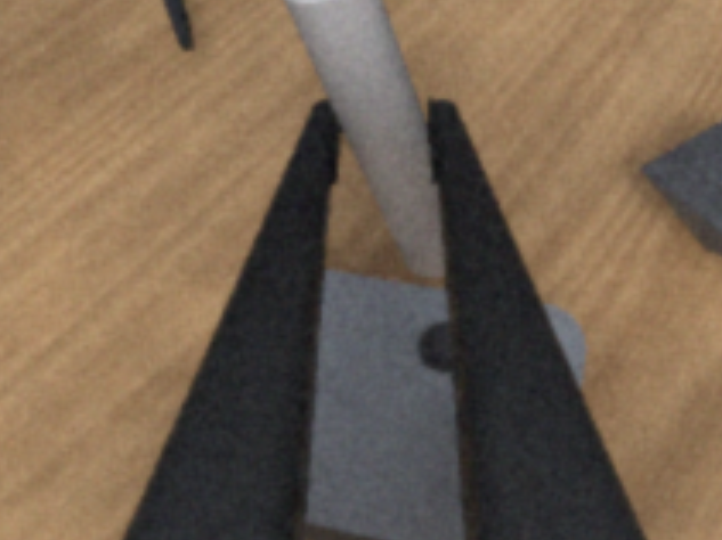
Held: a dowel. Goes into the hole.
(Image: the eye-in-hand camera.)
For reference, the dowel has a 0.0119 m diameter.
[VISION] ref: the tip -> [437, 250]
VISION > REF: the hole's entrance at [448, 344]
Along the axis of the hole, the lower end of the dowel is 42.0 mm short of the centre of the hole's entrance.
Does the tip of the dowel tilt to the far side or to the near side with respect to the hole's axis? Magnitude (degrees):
1 deg to the near side

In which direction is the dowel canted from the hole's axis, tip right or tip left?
right

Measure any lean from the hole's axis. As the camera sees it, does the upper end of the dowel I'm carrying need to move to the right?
Yes

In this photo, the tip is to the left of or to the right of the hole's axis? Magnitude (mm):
0.8 mm right

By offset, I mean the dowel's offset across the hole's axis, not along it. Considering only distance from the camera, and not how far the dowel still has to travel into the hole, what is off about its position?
It is too close to the camera

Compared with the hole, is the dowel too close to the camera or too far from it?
Too close
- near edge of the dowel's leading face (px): [441, 275]
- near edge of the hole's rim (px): [452, 370]
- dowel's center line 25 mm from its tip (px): [403, 170]
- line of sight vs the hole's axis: 26 deg
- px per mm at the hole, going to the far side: 4.0
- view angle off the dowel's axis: 34 deg
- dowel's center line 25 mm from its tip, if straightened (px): [423, 167]
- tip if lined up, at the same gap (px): [431, 244]
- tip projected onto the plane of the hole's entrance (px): [453, 350]
